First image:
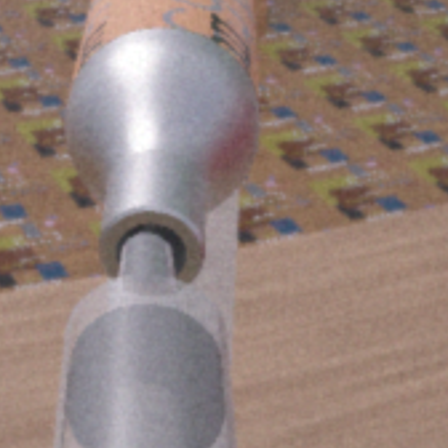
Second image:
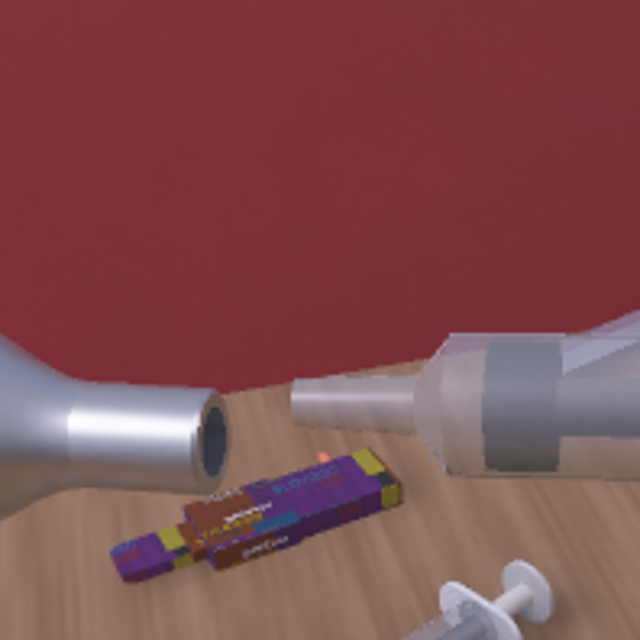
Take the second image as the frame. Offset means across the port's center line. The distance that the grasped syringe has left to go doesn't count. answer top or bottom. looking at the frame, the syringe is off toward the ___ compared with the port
top
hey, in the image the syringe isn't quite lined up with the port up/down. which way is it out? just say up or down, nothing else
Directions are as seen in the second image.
up
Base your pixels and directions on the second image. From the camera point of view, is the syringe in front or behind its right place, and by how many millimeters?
In front, 3 mm
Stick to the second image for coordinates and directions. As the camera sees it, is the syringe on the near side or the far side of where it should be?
the near side
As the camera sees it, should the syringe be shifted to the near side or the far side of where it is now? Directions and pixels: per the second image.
the far side
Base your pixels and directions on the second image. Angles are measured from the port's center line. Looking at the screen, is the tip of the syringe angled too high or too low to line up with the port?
Too low
